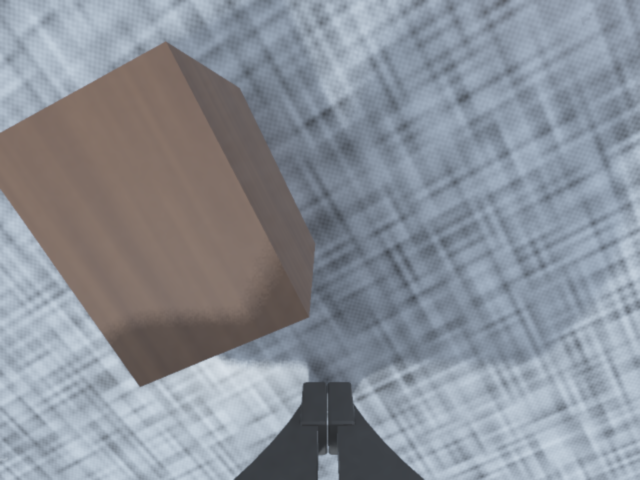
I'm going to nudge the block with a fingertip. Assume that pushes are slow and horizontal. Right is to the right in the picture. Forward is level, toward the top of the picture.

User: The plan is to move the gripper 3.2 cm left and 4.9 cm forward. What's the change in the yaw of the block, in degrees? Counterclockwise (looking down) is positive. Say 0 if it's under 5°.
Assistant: -24
